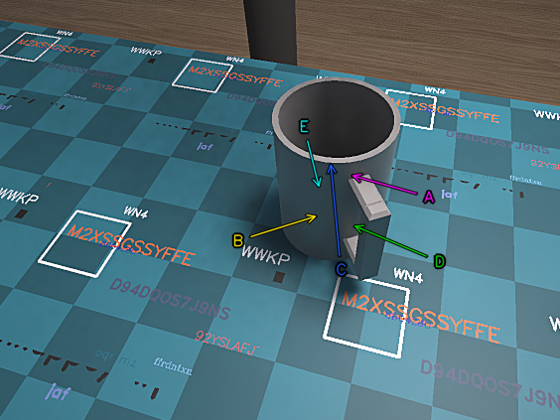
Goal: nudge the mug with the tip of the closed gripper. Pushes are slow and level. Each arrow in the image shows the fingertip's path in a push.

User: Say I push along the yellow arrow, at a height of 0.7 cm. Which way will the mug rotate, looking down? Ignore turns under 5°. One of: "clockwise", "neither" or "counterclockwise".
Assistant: clockwise
